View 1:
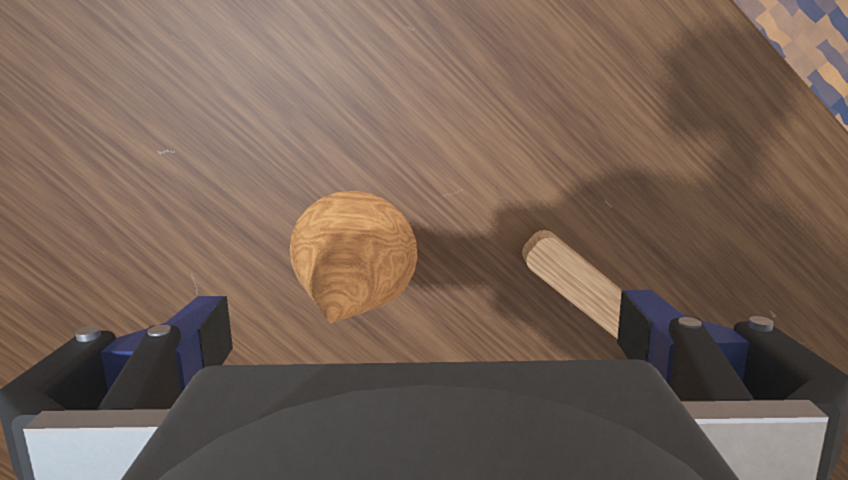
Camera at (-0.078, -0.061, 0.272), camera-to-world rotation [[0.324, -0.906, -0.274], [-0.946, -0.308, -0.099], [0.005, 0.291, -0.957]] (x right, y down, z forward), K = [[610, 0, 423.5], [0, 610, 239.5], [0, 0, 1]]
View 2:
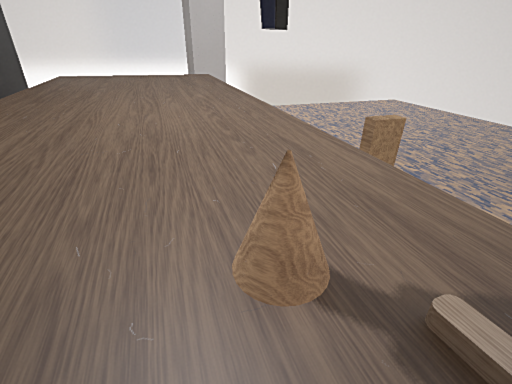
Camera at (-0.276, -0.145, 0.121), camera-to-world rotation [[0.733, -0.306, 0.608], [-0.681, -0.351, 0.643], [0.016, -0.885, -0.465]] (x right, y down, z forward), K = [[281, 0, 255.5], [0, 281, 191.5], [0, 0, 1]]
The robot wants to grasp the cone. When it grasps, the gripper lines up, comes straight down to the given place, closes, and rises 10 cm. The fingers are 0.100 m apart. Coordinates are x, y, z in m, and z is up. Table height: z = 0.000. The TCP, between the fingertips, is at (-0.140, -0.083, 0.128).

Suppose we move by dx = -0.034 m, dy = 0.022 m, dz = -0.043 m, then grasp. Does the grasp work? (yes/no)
no
